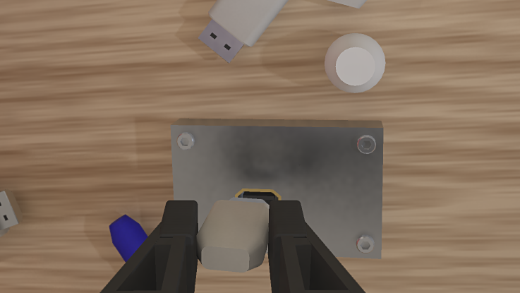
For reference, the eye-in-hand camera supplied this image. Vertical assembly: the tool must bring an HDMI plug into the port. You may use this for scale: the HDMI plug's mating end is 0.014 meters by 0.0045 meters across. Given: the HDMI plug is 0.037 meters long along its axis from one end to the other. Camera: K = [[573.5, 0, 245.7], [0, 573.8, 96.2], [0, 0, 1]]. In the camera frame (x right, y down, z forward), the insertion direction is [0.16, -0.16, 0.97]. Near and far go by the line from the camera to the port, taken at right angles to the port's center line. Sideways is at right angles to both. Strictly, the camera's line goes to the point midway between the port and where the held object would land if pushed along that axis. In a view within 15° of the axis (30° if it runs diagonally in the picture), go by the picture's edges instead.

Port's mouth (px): (257, 198)
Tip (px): (247, 204)
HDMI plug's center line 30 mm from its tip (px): (230, 246)
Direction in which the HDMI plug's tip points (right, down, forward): [0.16, -0.21, 0.96]
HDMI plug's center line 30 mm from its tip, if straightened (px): (230, 242)
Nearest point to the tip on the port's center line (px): (252, 212)
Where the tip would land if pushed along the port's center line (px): (253, 191)
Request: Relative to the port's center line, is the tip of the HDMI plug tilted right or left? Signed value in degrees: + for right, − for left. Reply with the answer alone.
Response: -1
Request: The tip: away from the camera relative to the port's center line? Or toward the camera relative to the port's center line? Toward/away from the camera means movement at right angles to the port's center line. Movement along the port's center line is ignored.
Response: Toward
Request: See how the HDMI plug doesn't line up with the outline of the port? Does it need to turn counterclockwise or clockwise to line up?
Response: counterclockwise
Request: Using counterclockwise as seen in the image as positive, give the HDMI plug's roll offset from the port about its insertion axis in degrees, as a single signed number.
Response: -2
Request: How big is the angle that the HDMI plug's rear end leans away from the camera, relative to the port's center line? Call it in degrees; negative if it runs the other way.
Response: 2
